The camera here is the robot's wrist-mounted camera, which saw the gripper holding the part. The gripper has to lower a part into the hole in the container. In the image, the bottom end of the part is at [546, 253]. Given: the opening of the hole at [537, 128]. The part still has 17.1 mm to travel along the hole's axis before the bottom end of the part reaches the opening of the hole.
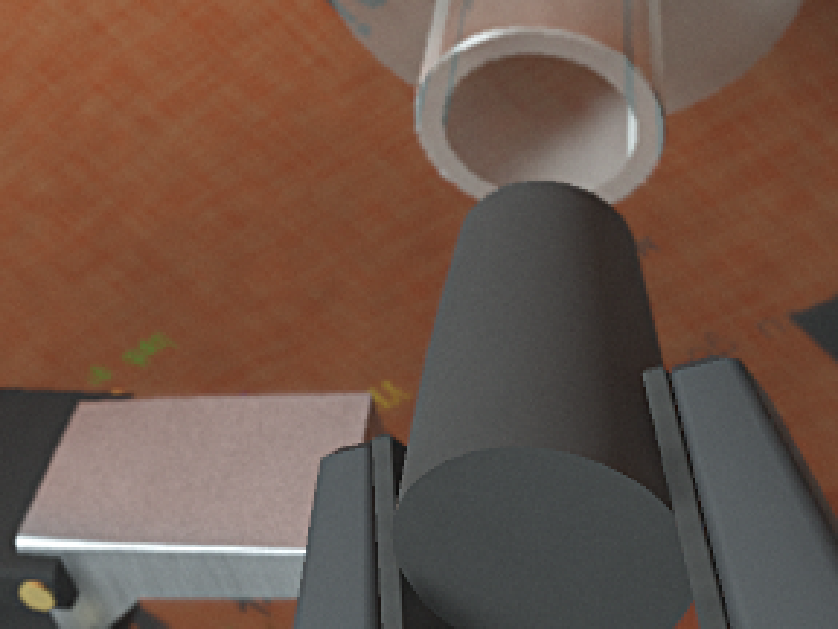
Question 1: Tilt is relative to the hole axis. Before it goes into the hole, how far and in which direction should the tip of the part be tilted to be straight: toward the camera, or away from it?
8.7° toward the camera
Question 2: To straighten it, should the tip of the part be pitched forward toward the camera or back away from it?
The tip should be pitched forward toward the camera.
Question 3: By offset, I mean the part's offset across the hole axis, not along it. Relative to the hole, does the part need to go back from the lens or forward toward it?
Forward toward the lens, 2.1 mm.
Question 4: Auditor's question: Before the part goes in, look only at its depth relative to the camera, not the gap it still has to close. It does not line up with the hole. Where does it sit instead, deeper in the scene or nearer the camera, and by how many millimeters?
Deeper in the scene, 2.1 mm
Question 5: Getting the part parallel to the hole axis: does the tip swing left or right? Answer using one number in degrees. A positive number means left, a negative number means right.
-1.2
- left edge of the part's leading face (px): [457, 243]
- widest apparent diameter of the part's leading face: 182 px
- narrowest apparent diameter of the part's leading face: 141 px
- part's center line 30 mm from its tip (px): [541, 488]
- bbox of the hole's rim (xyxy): [443, 53, 635, 197]
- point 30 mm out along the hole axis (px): [522, 337]
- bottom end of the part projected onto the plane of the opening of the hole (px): [552, 144]
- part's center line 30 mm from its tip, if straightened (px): [531, 522]
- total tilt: 8.7 degrees
